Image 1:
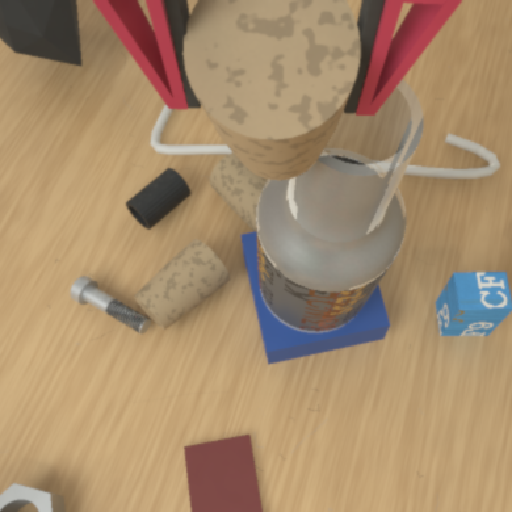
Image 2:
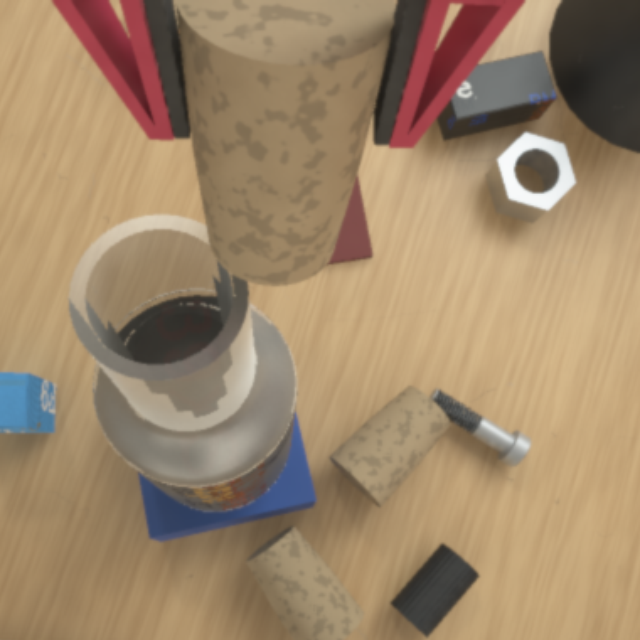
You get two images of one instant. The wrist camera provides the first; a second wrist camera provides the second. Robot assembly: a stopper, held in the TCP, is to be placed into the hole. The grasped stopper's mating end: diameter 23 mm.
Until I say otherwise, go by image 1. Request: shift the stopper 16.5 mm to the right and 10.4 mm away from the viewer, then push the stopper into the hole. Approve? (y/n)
No. Tilt the stopper's back end 16.7° away from the viewer, pivoting on its leading end. Then make that move, and guide it straight in.
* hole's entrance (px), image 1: (359, 117)
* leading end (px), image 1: (278, 132)
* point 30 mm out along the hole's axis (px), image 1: (390, 6)
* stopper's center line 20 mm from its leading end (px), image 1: (275, 95)
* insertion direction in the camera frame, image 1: [-0.04, 0.25, 0.97]
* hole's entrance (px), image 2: (159, 295)
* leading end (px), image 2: (272, 237)
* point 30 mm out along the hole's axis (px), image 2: (117, 191)
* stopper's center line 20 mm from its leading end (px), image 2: (279, 127)
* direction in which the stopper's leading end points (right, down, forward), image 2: [-0.08, 0.51, 0.86]
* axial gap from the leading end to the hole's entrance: 5.2 mm
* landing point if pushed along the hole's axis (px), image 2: (272, 253)
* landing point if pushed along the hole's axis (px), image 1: (278, 146)

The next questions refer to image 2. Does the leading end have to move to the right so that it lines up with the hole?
no

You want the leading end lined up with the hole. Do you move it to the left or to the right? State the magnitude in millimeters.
19.1 mm left
